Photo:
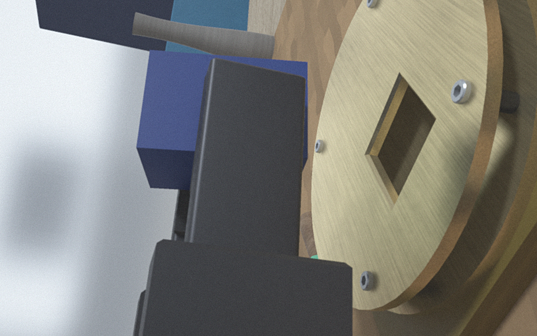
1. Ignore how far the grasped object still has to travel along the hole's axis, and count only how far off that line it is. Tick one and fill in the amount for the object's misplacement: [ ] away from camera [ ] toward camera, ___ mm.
Toward camera, 3.1 mm
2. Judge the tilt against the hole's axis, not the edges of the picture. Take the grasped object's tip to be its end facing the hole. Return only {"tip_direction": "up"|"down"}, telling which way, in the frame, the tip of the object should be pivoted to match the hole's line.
{"tip_direction": "down"}
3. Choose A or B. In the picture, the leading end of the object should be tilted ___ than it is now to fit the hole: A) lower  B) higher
A
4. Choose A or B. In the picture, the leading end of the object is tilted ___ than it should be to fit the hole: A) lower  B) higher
B
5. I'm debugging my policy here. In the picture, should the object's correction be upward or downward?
Upward
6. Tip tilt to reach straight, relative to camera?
8.0° away from the camera.
